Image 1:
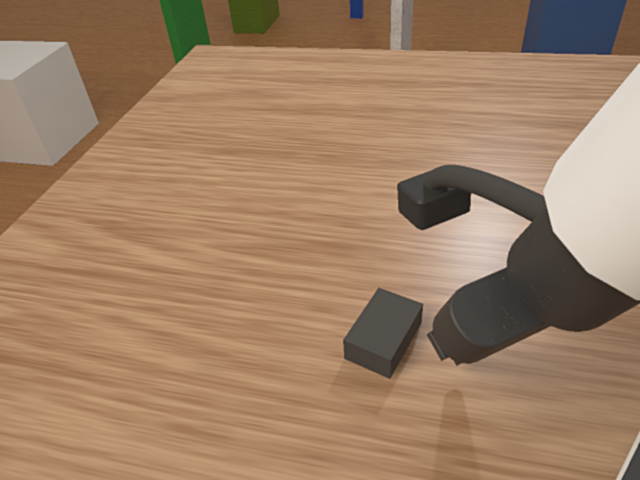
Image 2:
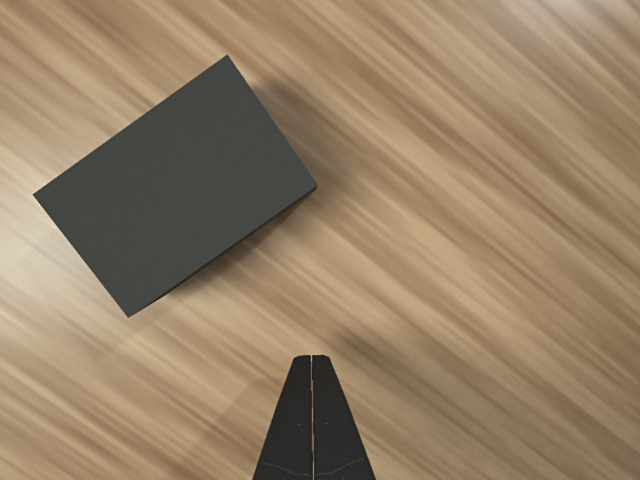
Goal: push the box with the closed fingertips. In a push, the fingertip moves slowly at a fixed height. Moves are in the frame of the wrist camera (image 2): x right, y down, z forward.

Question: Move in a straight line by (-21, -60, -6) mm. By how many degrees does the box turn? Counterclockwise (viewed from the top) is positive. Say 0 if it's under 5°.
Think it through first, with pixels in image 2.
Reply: The push goes from (311, 361) to (238, 158).
In image 2, it goes mostly up.
The center of mass is at (191, 191).
The push's line passes right of the center of mass.
Pushing up, right of the center of mass, turns it counterclockwise.
Answer: 32
